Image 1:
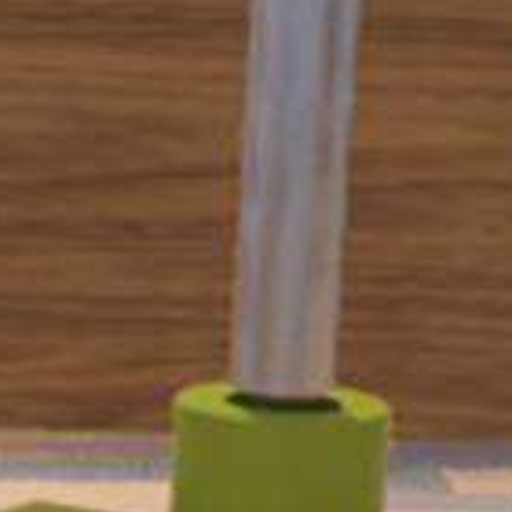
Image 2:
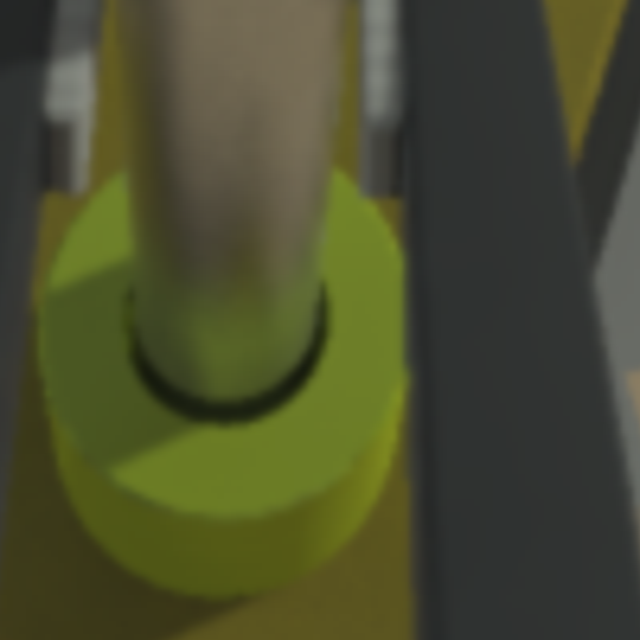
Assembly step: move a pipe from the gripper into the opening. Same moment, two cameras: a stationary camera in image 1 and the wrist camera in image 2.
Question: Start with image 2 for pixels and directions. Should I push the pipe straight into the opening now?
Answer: Yes. It's lined up and straight, so slide it straight in.

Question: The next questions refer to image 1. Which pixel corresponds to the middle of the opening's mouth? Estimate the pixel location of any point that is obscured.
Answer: (283, 401)

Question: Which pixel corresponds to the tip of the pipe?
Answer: (281, 386)

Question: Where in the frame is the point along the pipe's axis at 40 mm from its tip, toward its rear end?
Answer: (300, 84)

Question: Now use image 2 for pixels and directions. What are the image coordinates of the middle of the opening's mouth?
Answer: (226, 318)

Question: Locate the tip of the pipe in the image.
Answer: (226, 304)

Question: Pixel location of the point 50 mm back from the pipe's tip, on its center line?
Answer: (231, 52)

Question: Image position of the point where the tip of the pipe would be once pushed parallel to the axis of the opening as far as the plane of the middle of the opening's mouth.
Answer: (226, 312)

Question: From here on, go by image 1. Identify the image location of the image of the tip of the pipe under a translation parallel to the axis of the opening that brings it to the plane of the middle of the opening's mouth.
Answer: (280, 401)
